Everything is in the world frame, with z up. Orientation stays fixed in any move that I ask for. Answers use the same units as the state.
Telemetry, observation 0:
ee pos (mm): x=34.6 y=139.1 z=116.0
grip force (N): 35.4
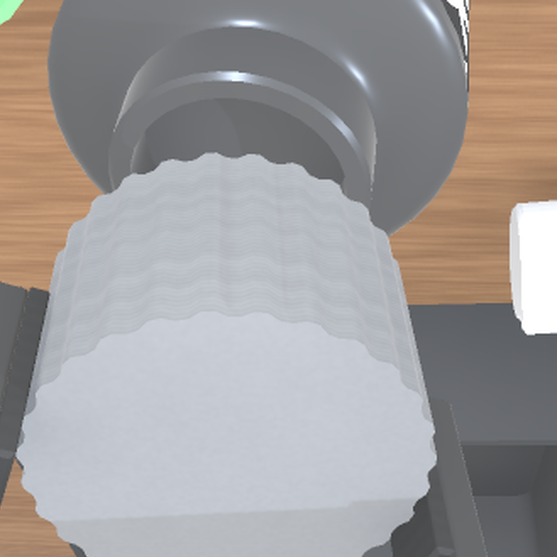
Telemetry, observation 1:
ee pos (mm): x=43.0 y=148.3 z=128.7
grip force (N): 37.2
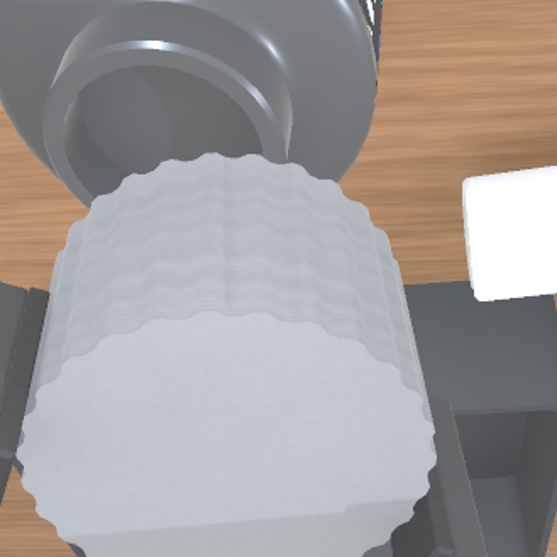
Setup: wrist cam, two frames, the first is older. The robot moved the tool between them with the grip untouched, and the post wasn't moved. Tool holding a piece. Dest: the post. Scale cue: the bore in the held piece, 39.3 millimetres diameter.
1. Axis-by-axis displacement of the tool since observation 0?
x=8.4 y=9.2 z=12.7
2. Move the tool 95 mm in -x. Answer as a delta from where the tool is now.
x=-95.0 y=0.0 z=0.0
